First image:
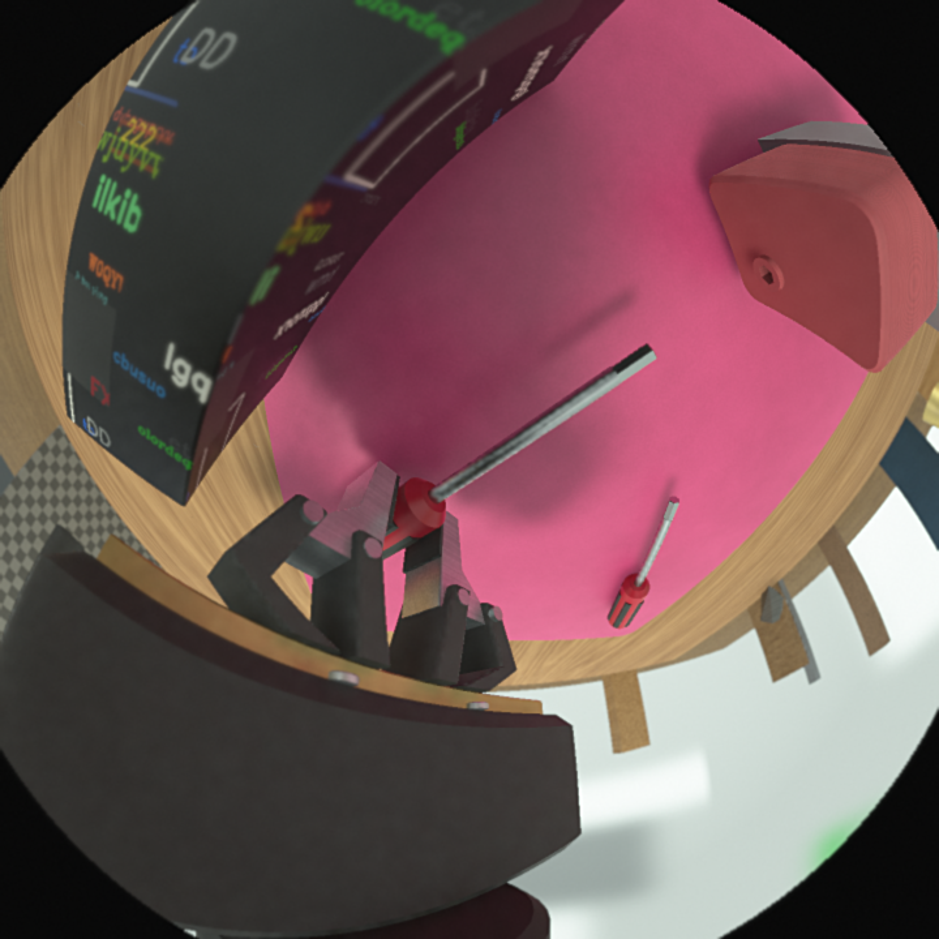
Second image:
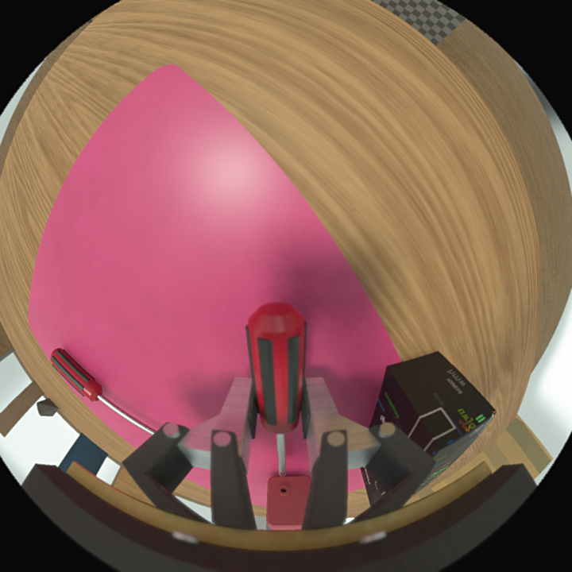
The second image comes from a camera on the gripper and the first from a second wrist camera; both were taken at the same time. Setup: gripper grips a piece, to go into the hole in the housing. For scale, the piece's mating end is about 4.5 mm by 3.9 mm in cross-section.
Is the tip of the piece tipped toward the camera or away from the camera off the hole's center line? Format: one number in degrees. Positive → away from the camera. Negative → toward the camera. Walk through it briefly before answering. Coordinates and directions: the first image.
If it were straight, the piece would be seen about 77° from end-on
It's seen about 78° from end-on
Its rear end leans 78 - 77 = 1° away from the camera, so its tip points toward the camera
Answer: -1
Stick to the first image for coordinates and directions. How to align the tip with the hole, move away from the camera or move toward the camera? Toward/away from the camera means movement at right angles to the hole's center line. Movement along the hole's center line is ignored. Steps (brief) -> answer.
The first image: tip at [651, 350], hole at [766, 275]
The second image: tip at [282, 474], hole at [283, 490]
Let g be the gap along the axis, d the offset away from the first image's camera, and s the offset downward in the first image
s ≈ 0.1 mm
In the first image it looks 31.1 mm out along the axis: 0.8 g + 0.59 d = 31.1
In the second image it looks -1.4 mm across the axis (right is positive): -0.63 d - 0.78 s = -1.4
Solving: g = 37.3 mm, d = 2.1 mm
Answer: Toward
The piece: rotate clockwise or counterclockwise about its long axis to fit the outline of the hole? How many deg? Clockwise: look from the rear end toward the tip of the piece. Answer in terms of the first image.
Can't tell exactly from this view: somewhere between 21° clockwise and 9° counterclockwise. A closer look or another angle would help.
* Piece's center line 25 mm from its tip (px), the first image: [561, 411]
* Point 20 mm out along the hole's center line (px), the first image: [710, 311]
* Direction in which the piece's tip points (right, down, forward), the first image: [0.74, -0.50, -0.45]
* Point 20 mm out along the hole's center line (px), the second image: [284, 483]
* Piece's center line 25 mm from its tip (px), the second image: [281, 460]
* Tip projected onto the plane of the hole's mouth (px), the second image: [282, 488]
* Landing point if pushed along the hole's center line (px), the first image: [762, 277]
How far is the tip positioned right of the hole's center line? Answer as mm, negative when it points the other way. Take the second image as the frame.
-1.4
